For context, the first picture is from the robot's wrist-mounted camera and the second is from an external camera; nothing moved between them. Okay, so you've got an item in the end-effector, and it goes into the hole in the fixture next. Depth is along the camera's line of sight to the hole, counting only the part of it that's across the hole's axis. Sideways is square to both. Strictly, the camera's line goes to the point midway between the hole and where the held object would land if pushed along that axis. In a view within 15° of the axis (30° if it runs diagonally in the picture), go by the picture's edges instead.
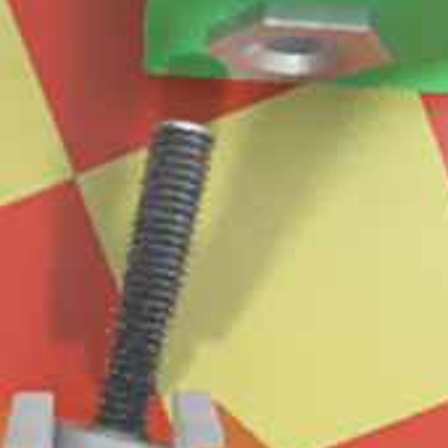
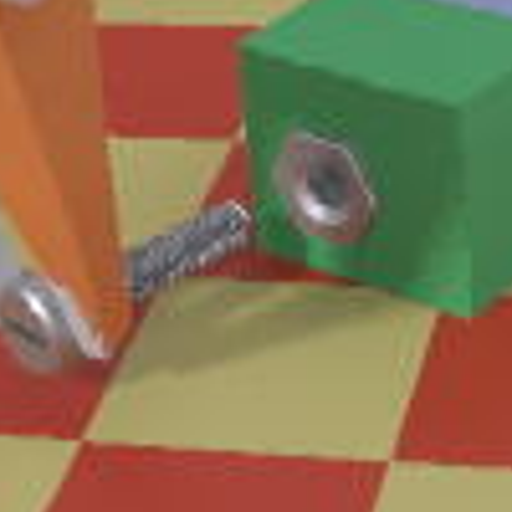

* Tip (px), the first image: (185, 130)
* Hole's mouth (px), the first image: (297, 56)
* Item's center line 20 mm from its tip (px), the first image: (156, 263)
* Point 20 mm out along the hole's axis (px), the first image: (286, 200)
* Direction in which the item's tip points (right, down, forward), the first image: [0.21, -0.98, -0.04]
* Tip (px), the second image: (236, 222)
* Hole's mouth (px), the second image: (321, 191)
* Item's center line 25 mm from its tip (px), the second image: (139, 272)
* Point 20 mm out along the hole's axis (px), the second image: (257, 236)
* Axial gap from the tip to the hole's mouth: 9.6 mm
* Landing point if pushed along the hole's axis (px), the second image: (266, 201)
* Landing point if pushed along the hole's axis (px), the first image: (189, 64)
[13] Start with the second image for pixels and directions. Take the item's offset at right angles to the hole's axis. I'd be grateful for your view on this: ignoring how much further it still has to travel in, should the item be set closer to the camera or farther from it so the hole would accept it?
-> closer
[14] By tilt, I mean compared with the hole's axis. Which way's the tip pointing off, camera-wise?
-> Toward the camera.
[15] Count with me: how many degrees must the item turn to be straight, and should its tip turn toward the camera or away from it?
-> 6 degrees, away from the camera.
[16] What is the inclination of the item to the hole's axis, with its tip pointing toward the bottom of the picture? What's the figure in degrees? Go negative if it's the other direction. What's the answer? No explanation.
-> 6
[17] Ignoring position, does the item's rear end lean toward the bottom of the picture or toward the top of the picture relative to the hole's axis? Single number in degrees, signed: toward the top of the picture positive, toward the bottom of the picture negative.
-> 6
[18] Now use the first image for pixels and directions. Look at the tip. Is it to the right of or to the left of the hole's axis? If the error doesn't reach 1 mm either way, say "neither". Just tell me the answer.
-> Left
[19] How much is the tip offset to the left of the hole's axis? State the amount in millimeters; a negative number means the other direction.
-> 15.2
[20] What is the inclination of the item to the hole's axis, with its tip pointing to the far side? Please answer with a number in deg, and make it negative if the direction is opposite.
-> 2
